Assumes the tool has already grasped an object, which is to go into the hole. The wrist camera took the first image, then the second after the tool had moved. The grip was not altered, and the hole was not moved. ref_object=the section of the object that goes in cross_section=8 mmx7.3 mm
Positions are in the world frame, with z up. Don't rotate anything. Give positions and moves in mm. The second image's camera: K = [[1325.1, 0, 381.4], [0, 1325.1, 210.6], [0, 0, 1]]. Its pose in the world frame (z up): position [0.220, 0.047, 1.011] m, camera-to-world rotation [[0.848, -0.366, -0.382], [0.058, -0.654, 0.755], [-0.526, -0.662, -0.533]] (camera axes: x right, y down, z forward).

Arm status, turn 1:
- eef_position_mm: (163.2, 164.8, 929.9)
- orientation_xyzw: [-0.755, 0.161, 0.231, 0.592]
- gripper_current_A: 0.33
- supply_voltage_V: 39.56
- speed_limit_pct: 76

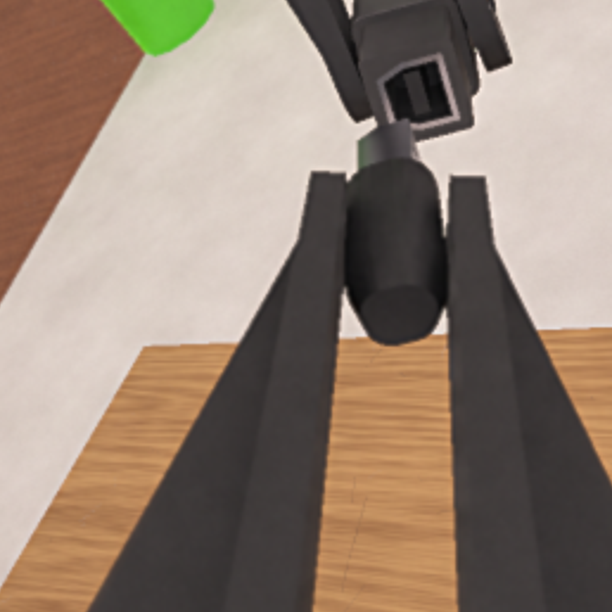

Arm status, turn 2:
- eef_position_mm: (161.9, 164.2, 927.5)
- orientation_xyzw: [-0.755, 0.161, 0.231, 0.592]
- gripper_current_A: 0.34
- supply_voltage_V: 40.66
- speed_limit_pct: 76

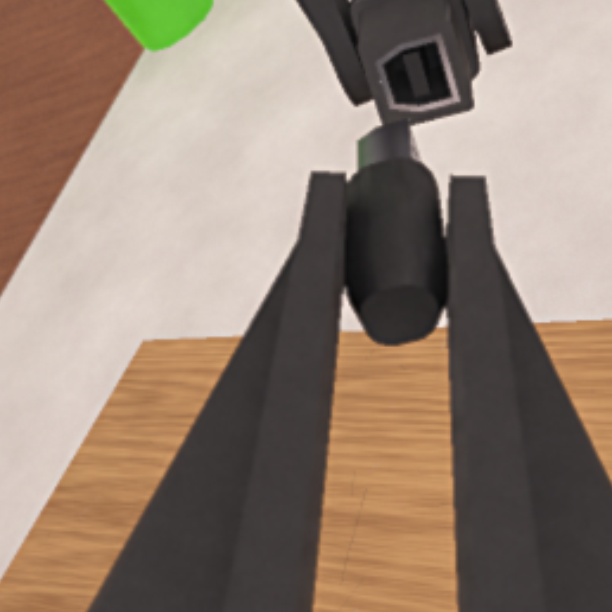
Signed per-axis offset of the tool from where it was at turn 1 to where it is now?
(-1.3, -0.6, -2.4)
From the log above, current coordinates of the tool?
(161.9, 164.2, 927.5)
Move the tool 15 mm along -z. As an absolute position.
(161.9, 164.2, 912.5)
